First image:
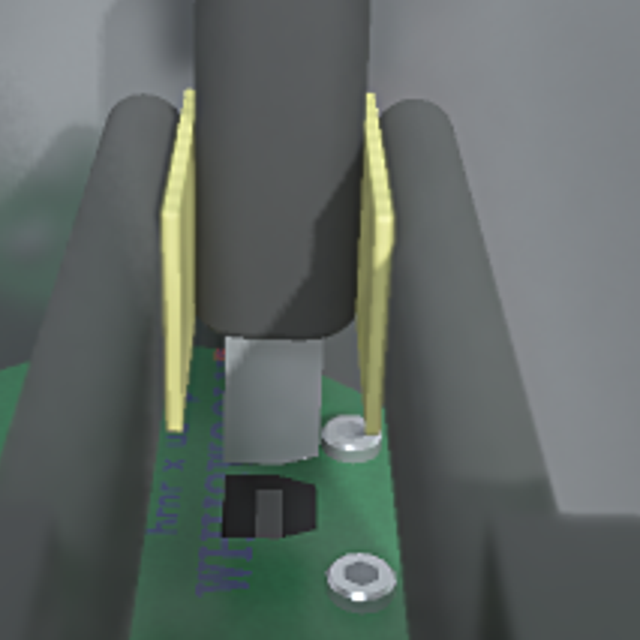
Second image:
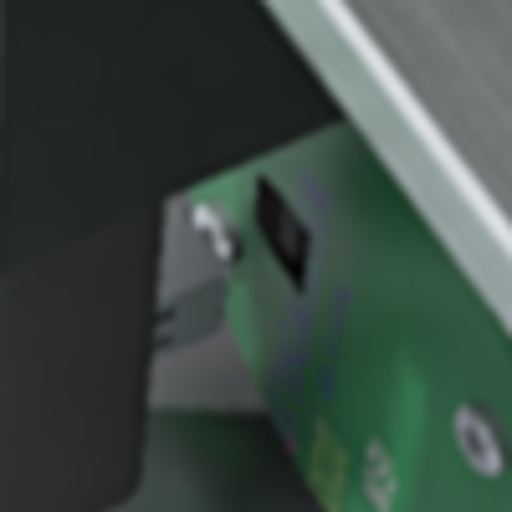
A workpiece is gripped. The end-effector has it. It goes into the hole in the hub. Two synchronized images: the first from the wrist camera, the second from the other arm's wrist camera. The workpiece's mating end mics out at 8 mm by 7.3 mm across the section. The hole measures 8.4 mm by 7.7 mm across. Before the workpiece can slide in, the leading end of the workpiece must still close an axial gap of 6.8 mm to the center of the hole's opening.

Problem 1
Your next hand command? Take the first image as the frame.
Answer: It's lined up and straight, so slide it straight in.
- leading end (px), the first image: x=272, y=436
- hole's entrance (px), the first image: x=269, y=505
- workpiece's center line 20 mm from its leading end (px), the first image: x=277, y=209
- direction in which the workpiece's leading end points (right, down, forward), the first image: [-0.02, 0.91, 0.41]
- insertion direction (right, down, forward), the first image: [-0.01, 0.91, 0.41]
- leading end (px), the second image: x=203, y=263
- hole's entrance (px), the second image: x=280, y=230
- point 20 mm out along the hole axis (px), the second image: x=50, y=335
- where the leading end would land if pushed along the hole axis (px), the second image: x=280, y=228
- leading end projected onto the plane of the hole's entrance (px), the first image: x=270, y=506
